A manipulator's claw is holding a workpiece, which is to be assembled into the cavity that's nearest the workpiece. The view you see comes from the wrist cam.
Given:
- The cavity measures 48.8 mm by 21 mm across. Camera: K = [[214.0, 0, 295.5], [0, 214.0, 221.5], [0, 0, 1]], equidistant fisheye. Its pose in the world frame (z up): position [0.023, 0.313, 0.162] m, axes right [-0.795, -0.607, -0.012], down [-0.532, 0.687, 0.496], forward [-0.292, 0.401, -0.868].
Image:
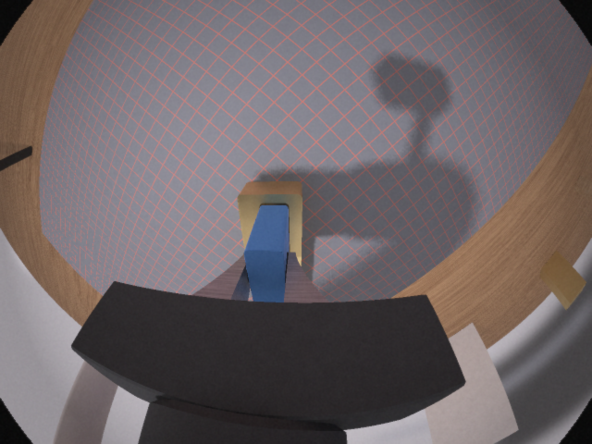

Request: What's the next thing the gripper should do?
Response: It's lined up and straight, so push it straight in.
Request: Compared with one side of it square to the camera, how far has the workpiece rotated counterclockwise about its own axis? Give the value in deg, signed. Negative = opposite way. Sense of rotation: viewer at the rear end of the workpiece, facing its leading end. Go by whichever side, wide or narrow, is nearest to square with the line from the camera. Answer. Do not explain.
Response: +11.0
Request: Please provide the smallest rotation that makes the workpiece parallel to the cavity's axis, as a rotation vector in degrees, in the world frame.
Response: [0, 0, 0]
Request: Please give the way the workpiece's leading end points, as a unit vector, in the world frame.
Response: [0.00, 0.00, -1.00]
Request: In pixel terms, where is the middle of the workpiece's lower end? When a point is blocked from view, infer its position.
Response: (275, 234)
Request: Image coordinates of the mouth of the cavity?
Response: (275, 232)
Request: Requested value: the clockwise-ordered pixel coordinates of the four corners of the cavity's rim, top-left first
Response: (259, 203), (289, 203), (290, 258), (264, 257)
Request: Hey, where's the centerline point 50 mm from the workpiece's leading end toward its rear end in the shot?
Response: (267, 283)
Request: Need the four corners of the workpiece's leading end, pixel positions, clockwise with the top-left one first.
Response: (259, 205), (288, 205), (289, 259), (264, 259)
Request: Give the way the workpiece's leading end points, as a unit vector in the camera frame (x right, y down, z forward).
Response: [0.01, -0.50, 0.87]
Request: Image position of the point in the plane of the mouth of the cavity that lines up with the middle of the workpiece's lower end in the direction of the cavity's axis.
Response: (275, 232)
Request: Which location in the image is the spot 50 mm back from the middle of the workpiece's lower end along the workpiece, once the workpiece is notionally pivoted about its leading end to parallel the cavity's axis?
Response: (267, 283)
